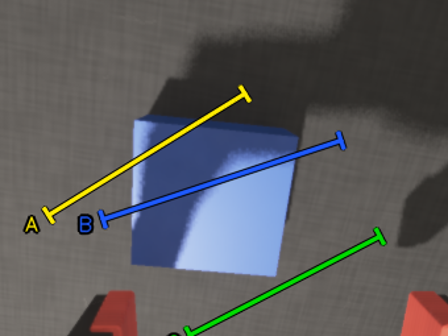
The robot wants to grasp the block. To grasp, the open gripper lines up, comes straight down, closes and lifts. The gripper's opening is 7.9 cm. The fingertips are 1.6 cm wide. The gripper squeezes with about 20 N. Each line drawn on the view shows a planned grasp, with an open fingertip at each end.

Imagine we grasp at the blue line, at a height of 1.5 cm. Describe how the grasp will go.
It's held firmly, and lifts cleanly.
